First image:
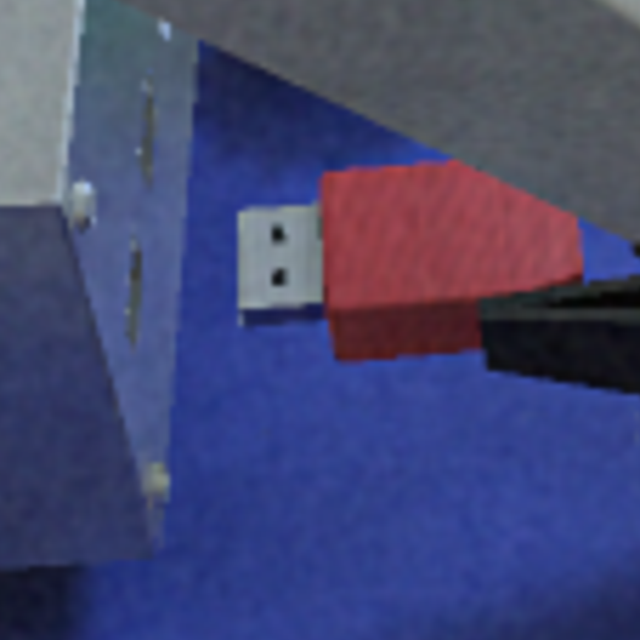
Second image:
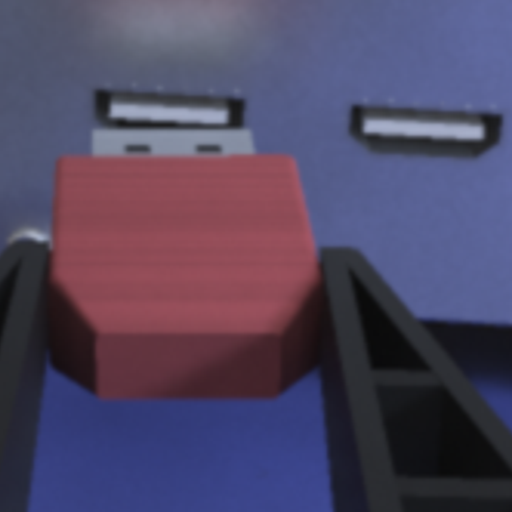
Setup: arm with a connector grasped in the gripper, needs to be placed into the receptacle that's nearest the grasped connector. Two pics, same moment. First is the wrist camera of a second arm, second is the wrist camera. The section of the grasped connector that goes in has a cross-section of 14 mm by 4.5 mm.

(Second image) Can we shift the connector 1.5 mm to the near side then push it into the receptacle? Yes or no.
No. That move goes the wrong way. Swing the connector's back end 3° left, pivoting on its leading end. Turn it 3° clockwise, as seen from its back end. Move the connector 1.5 mm to the far side. Then push it straight in.
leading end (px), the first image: (240, 275)
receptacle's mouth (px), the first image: (134, 295)
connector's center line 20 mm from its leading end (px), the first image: (432, 258)
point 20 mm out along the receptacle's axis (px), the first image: (325, 281)
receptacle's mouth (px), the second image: (168, 117)
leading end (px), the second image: (171, 151)
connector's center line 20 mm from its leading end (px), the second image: (179, 260)
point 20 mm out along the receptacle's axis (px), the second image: (164, 208)
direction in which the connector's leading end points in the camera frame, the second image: [0.00, -0.35, 0.94]
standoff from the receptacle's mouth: 11.3 mm
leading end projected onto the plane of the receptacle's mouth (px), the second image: (172, 103)
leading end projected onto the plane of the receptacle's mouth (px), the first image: (132, 282)

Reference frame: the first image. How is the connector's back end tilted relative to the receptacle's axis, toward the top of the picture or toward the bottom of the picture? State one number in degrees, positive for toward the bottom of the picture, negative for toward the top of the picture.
-1

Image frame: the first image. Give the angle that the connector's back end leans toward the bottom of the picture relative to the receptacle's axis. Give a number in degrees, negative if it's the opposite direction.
-1

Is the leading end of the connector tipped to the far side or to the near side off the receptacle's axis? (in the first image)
near side

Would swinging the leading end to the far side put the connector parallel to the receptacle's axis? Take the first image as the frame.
yes
